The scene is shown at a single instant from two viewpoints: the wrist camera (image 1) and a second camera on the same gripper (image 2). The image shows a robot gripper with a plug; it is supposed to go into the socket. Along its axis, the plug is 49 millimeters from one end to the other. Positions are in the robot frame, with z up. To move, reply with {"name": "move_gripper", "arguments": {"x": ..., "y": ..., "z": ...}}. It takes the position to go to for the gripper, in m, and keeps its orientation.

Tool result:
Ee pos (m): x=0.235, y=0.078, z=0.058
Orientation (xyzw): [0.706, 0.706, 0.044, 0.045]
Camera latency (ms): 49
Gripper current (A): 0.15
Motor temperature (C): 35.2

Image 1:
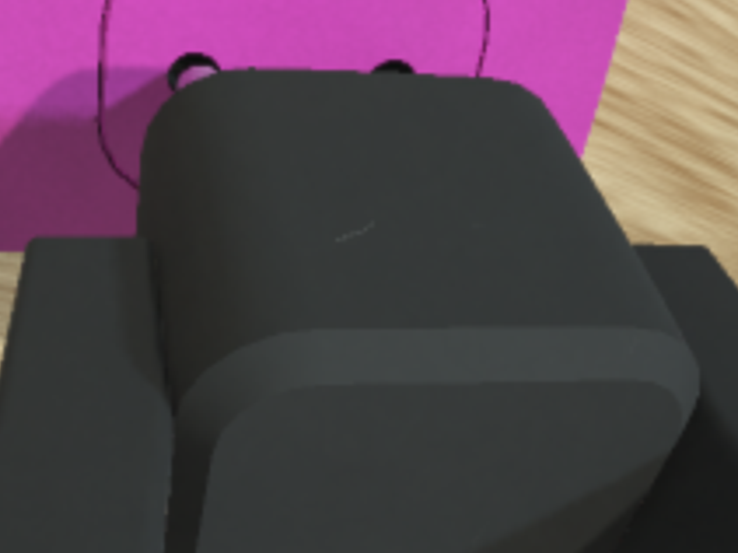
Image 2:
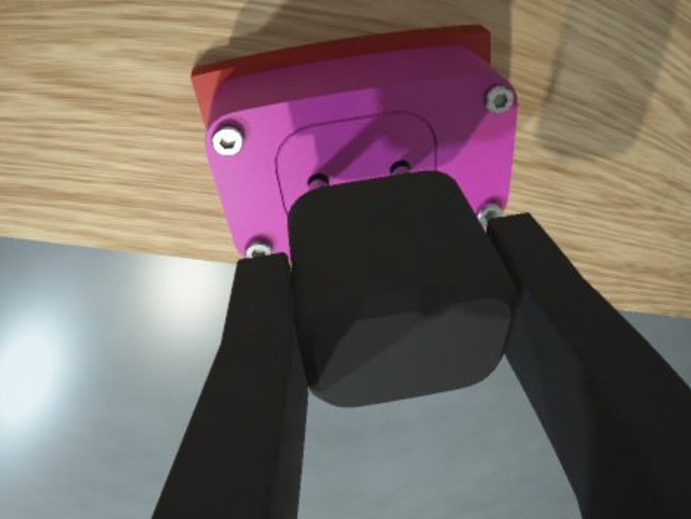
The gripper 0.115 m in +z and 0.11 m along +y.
{"name": "move_gripper", "arguments": {"x": 0.235, "y": 0.188, "z": 0.173}}
